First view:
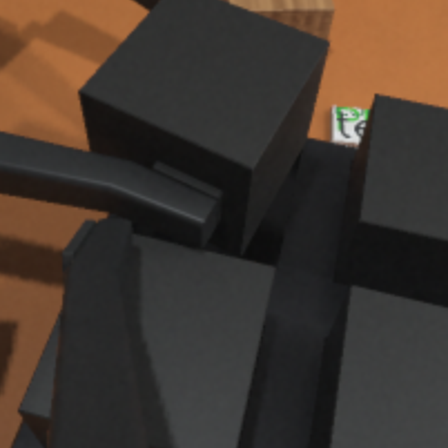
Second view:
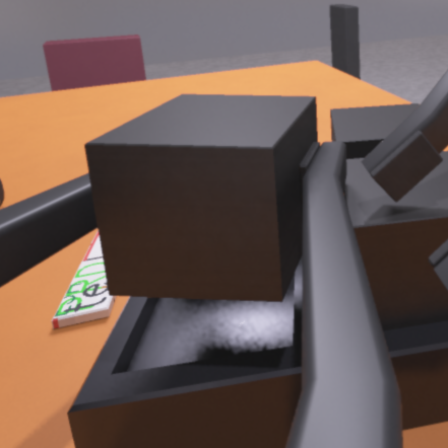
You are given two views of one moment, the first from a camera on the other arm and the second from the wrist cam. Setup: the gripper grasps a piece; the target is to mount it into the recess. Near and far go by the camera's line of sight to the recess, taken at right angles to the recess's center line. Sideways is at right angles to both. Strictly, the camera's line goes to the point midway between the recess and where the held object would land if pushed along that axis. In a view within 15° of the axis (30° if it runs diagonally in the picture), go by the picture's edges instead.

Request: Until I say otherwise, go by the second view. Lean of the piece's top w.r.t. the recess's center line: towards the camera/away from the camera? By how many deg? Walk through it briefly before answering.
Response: Lower end at (230,247)
30 mm back along its center line: (222,152)
If it were straight, that would be at (220,152)
The difference has a component of 0.1 px away from the camera
At about 1.31 px/mm, that's 0.1 / 1.31 = 0.1 mm
Its top leans asin(0.1 / 30) = 0° that way
Answer: 0°
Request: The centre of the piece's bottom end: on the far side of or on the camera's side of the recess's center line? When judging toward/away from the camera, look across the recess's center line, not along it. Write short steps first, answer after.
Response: The second view: lower end at (230,247), recess at (220,300)
The first view: lower end at (206,163), recess at (220,189)
Let g be the gap along the axis, d the offset away from the second view's camera, and s the offset to the right in the second view
s ≈ 4.6 mm
In the second view it looks 13.1 mm out along the axis: 0.8 g + 0.6 d - 0.01 s = 13.1
In the first view it looks -4.4 mm across the axis (right is positive): 1.0 d + 0.03 s = -4.4
Solving: g = 19.8 mm, d = -4.5 mm
Answer: Camera's side
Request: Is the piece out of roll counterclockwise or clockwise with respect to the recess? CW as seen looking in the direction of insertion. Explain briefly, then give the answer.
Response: Across its lower end, its midline runs from (158,245) to (304,250)
Matched to the recess, that would run from (150,256) to (306,239)
So it's rolled about 14° clockwise
Answer: Clockwise
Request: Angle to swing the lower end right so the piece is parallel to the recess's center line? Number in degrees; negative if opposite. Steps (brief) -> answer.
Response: Lower end at (230,247)
30 mm back along its center line: (222,152)
If it were straight, that would be at (220,152)
The difference has a component of 1.9 px right
At about 3.88 px/mm, that's 1.9 / 3.88 = 0.5 mm
Its top leans asin(0.5 / 30) = 1° that way, so its lower end points left
Answer: +1
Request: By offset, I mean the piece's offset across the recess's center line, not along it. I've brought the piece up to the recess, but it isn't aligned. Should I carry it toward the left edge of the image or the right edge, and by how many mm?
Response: The left edge, 4.6 mm
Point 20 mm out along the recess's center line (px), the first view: (222,150)
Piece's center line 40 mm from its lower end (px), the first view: (209,66)
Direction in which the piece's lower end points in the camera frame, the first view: [-0.06, 0.61, 0.79]
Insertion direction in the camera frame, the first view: [-0.05, 0.63, 0.78]
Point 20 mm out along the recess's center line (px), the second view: (213,242)
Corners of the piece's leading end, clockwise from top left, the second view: (193,208), (320,211), (282,303), (108,296)
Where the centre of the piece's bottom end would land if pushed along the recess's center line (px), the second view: (237,305)
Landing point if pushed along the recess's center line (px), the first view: (205,201)
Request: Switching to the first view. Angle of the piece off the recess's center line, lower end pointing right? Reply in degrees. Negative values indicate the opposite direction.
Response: 0
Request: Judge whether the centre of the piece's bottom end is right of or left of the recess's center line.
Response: Left
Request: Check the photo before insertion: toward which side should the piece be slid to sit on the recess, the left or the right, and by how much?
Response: The right, 4.5 mm
